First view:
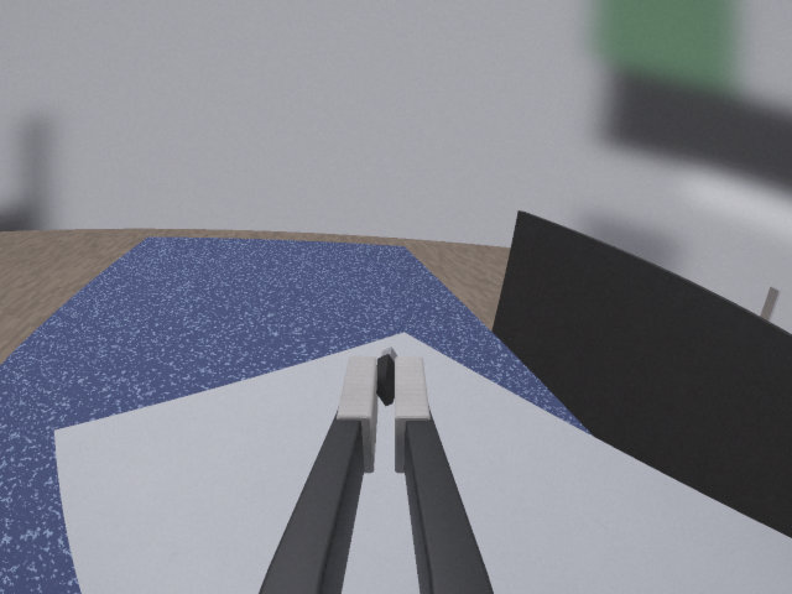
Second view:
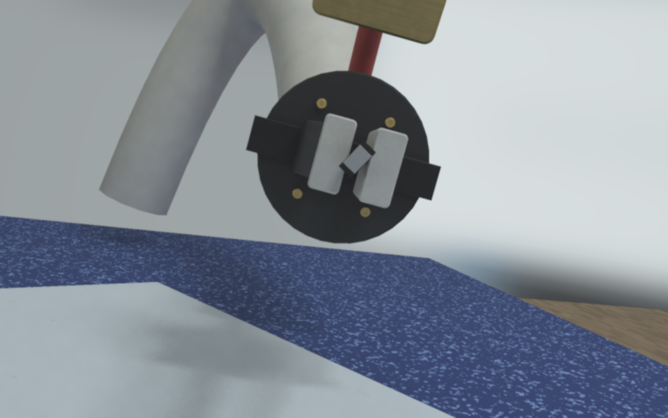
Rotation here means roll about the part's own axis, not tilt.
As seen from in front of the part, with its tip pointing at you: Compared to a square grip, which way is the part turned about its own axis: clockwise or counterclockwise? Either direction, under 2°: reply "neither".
Clockwise

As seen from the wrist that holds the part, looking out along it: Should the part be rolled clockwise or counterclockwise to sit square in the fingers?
Clockwise

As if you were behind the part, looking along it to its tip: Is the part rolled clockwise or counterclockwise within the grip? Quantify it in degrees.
28.9° counterclockwise

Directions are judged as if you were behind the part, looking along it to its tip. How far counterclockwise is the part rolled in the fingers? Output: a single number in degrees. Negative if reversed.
+28.9
